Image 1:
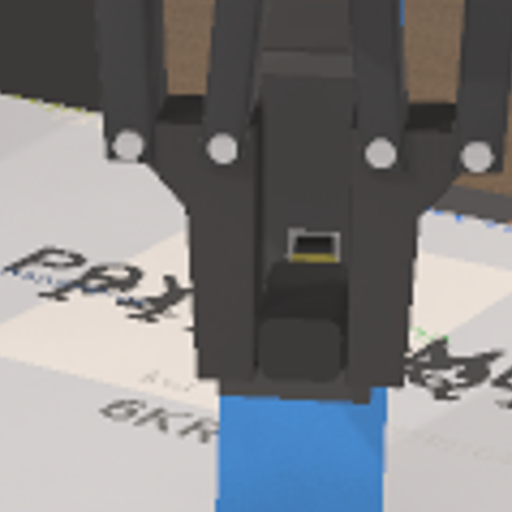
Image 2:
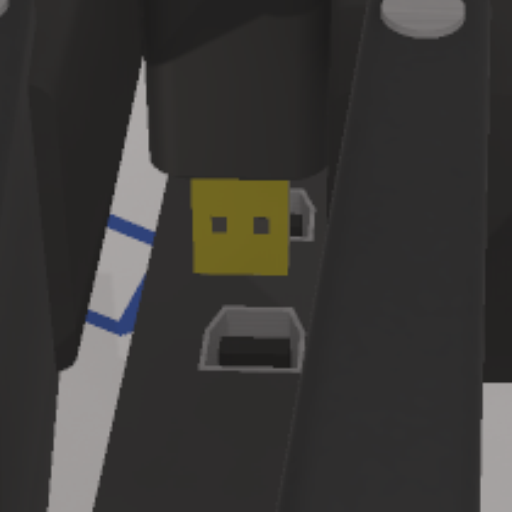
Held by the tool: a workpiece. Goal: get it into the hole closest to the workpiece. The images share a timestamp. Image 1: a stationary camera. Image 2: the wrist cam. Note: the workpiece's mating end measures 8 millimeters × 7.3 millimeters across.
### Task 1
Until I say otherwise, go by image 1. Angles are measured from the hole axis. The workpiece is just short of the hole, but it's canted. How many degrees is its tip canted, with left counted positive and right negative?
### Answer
-2°
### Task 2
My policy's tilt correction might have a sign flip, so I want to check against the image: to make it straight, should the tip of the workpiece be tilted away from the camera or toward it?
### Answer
The tip should be tilted toward the camera.
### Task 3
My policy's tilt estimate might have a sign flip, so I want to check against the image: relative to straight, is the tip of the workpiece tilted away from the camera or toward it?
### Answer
The tip is tilted away from the camera.
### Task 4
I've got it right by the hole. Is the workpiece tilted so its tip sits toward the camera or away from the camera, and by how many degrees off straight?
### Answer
Tip away from the camera, 3°
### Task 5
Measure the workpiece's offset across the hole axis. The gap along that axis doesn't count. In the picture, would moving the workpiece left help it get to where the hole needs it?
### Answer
Yes
